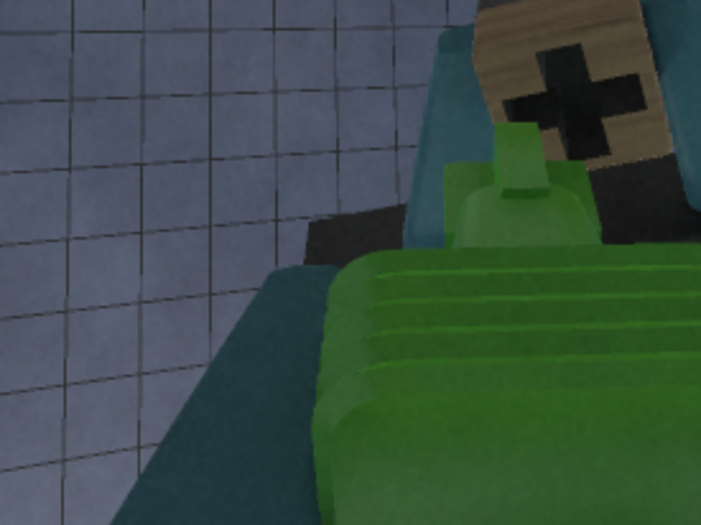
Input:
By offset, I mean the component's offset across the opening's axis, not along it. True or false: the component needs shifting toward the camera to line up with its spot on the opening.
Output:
True

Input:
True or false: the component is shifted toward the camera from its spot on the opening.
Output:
False

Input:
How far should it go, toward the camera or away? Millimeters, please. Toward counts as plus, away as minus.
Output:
+4.3 mm

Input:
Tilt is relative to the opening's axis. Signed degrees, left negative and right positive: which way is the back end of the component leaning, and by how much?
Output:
+6°

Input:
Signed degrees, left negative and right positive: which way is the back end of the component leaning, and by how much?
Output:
+6°

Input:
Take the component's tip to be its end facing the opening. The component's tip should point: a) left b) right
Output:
b

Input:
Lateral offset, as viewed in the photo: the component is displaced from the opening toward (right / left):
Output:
Left

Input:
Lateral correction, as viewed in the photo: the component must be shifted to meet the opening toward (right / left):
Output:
Right

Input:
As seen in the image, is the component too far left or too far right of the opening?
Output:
Too far left

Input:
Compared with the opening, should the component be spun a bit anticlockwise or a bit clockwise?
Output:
anticlockwise

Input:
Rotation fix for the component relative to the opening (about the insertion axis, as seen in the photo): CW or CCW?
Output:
CCW
